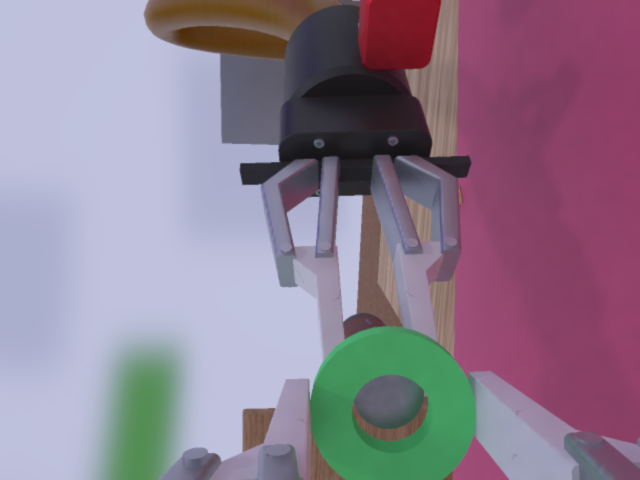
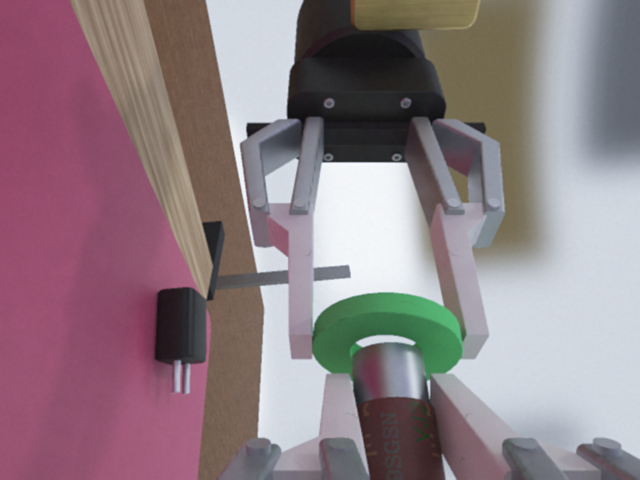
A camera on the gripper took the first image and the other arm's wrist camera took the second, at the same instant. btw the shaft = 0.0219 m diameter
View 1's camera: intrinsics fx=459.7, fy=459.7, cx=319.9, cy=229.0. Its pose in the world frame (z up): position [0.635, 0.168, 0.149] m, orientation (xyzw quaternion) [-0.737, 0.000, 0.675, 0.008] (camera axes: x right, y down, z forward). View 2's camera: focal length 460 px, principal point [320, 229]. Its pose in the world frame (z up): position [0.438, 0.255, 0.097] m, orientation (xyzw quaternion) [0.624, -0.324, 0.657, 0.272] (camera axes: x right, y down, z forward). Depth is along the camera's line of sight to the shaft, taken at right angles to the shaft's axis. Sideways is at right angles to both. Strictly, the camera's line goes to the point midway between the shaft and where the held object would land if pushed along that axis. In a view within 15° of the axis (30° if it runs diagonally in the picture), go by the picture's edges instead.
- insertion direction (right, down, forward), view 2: [0.00, 0.77, -0.64]
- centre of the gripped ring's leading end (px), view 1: [389, 403]
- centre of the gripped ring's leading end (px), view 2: [385, 353]
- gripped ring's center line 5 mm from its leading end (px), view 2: [385, 339]
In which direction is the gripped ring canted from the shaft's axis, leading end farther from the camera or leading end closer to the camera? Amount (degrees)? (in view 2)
closer, 4 degrees
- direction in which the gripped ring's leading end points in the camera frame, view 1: [0.05, -0.04, 1.00]
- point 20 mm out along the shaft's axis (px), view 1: [400, 419]
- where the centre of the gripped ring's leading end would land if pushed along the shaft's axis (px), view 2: [386, 361]
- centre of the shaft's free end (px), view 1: [388, 393]
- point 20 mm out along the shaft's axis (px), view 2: [381, 301]
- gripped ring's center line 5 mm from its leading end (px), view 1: [391, 411]
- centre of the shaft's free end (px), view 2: [386, 358]
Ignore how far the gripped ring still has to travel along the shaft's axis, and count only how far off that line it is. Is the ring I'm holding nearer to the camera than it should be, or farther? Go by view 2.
It's farther than it should be.
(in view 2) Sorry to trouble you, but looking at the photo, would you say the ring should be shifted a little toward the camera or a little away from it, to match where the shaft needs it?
toward
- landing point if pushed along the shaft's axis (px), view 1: [388, 400]
